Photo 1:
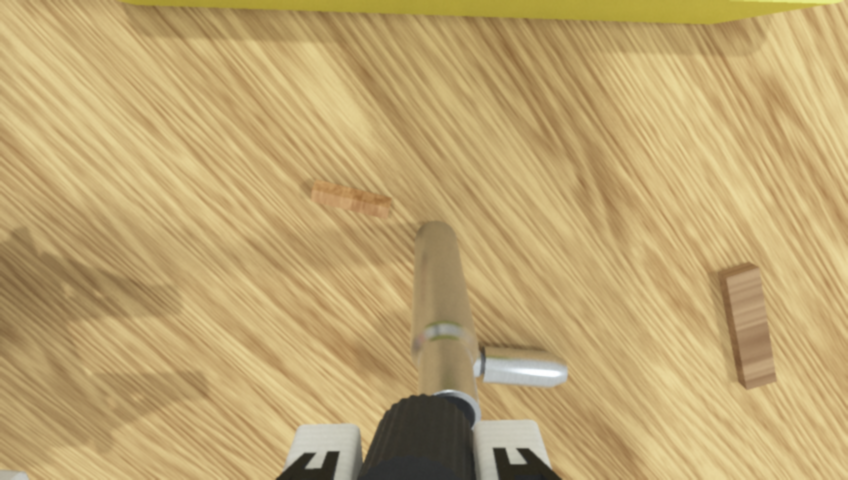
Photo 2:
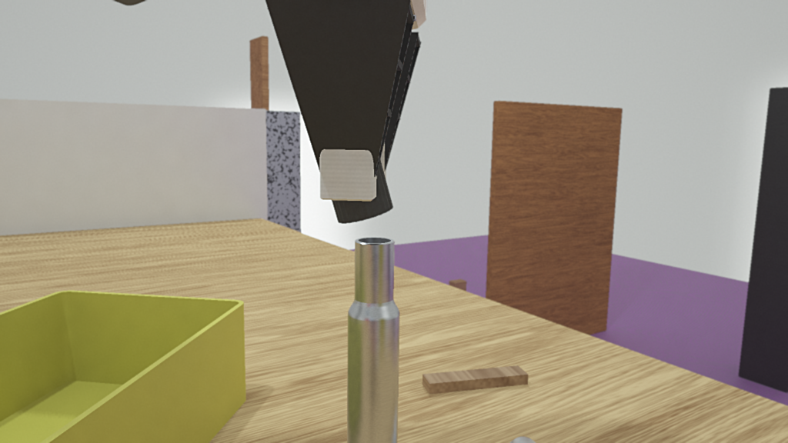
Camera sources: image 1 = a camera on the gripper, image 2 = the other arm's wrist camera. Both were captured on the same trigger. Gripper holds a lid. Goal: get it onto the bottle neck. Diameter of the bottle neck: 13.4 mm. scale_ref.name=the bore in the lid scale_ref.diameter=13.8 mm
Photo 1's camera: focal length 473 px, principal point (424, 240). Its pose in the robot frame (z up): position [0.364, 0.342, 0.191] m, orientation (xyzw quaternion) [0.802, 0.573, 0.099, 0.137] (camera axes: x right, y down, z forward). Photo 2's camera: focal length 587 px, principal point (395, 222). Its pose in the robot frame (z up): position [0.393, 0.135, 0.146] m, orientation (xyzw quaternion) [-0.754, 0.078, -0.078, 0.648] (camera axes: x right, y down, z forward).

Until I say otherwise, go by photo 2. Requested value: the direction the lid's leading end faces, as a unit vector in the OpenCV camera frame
[0.26, 0.95, 0.20]

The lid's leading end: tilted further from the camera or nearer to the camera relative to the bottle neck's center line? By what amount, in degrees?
further, 3°

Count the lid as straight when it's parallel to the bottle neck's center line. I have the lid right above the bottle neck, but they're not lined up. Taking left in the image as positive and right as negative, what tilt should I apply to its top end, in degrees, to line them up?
-16°

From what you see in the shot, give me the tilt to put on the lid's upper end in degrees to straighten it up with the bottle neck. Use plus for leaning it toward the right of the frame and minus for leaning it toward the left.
16°

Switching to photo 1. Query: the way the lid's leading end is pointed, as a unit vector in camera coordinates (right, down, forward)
[0.08, -0.07, 0.99]

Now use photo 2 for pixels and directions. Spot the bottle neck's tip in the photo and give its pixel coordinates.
(374, 240)

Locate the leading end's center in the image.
(365, 214)

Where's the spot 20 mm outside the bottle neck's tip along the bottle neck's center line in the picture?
(375, 180)

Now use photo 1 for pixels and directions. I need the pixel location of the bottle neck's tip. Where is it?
(449, 417)

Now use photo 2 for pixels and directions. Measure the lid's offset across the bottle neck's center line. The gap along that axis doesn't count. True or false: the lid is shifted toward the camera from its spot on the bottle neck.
True

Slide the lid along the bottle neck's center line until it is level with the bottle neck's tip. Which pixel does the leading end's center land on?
(365, 242)

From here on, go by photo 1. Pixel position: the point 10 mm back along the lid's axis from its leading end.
(419, 471)

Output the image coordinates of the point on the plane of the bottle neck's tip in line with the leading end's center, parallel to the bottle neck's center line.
(424, 408)

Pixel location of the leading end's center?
(424, 442)

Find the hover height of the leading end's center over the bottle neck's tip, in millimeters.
9.4 mm

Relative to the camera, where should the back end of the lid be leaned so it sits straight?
Away from the camera

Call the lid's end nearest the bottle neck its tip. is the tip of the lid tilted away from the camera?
yes
